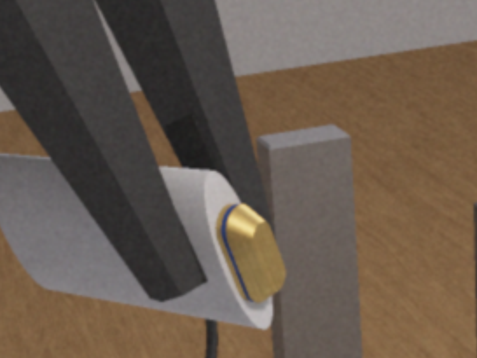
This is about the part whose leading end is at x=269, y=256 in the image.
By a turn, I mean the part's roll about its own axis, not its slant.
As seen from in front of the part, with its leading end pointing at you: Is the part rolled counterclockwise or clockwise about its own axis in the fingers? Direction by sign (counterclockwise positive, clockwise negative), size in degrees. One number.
19
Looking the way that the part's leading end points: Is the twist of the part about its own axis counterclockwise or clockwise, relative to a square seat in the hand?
Clockwise
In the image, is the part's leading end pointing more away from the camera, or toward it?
Toward
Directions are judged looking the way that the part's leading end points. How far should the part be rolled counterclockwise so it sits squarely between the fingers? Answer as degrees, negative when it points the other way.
19
